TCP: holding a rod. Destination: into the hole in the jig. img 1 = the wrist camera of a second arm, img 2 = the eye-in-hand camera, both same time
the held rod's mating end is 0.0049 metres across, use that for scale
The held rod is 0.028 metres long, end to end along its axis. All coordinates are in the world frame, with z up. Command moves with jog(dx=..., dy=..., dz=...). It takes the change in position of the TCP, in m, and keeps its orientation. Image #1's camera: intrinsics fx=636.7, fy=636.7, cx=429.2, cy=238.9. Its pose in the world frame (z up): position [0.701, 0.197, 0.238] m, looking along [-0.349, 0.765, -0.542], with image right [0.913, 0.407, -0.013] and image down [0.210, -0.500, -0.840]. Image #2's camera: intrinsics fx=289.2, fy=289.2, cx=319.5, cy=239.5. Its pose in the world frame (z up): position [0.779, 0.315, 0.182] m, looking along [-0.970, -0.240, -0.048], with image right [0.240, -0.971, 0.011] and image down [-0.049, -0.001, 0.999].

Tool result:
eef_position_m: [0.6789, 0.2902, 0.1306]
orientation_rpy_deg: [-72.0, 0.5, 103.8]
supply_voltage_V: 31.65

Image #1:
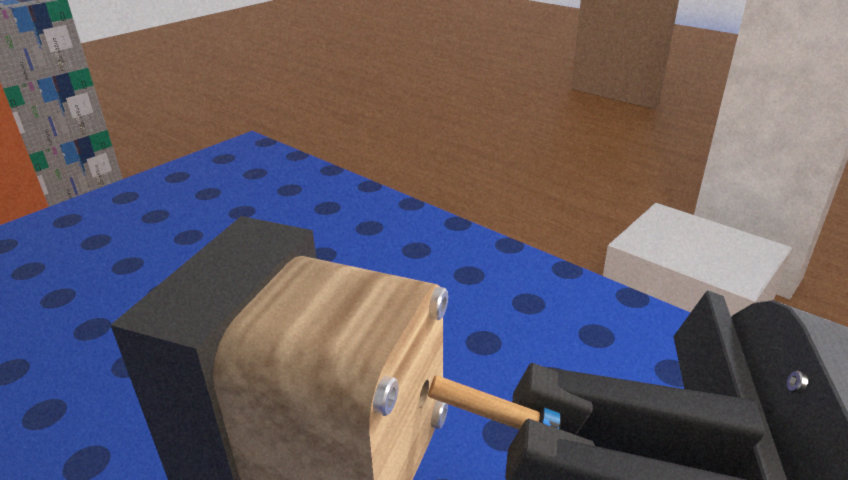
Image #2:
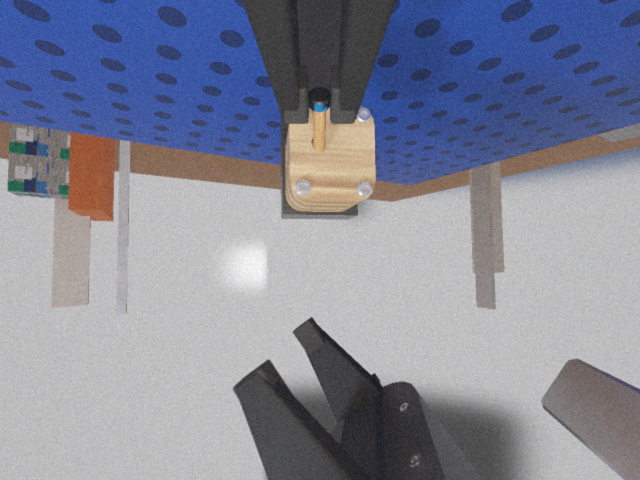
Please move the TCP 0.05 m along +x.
jog(dx=0.0500, dy=0.0000, dz=0.0000)
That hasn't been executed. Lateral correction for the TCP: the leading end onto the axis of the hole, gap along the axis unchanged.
jog(dx=0.0000, dy=0.0001, dz=-0.0032)
